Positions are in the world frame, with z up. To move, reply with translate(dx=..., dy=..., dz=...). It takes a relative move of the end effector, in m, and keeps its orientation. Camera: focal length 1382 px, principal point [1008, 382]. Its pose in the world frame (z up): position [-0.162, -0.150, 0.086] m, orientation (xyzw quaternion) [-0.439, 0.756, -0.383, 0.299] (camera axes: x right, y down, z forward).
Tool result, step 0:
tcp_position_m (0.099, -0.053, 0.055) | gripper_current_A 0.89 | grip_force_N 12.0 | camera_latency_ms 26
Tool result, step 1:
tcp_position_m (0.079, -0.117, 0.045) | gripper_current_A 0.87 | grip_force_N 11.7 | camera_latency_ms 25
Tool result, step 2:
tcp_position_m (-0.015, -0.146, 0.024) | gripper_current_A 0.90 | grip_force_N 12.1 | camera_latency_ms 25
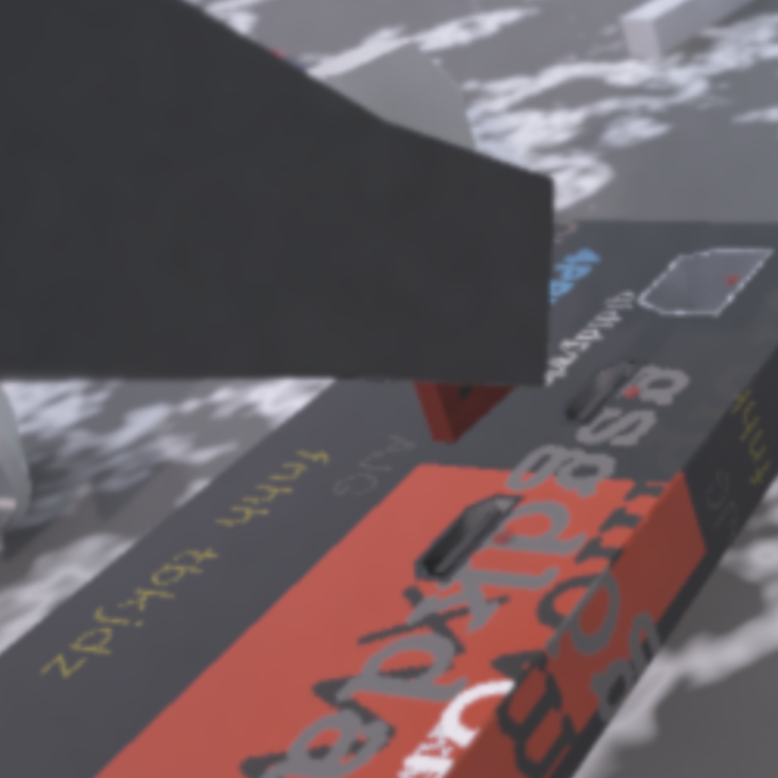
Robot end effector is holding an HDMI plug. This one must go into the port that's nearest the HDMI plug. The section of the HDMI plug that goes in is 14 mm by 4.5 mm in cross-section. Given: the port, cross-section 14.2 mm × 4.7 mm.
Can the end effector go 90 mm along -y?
translate(dx=0.000, dy=-0.090, dz=0.000)

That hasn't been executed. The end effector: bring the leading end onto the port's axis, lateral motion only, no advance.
translate(dx=0.001, dy=0.006, dz=0.000)
